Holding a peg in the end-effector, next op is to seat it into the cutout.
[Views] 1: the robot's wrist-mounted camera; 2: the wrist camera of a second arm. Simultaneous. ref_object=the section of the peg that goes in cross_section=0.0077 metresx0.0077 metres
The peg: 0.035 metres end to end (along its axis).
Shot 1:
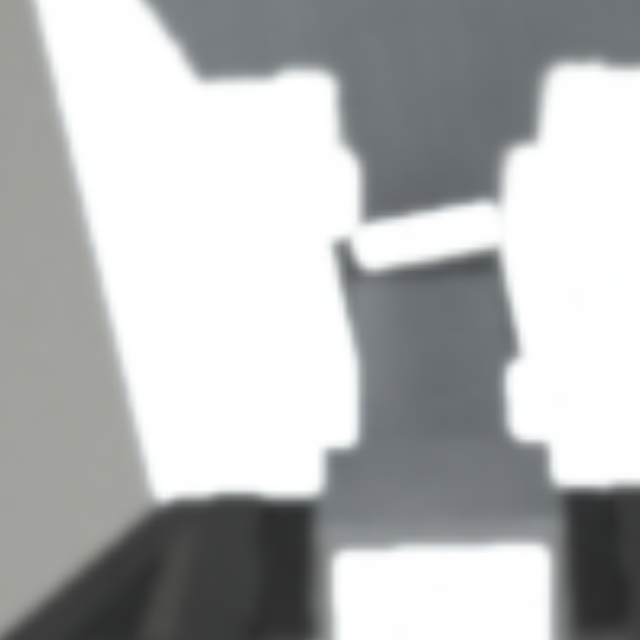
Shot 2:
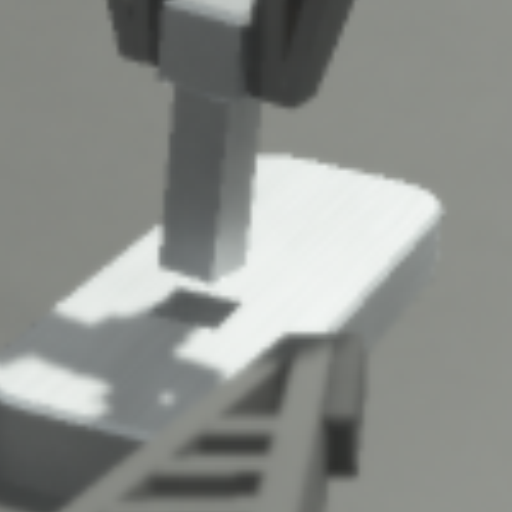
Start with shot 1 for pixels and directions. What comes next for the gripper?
Roll the peg 10° anticlockwise, as seen from its back end. Then slide it straight in.
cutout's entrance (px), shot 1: (427, 300)
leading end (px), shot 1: (427, 345)
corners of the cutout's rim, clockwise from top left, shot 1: (329, 239), (493, 208), (524, 360), (362, 391)
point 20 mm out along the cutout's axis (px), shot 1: (435, 452)
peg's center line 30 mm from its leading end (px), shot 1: (440, 599)
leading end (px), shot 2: (202, 267)
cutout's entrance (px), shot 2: (195, 307)
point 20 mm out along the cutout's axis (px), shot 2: (210, 155)
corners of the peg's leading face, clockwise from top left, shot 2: (158, 268), (192, 249), (245, 266), (211, 286)
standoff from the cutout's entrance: 5.2 mm
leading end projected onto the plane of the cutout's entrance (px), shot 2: (198, 306)
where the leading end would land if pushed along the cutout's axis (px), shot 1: (426, 308)
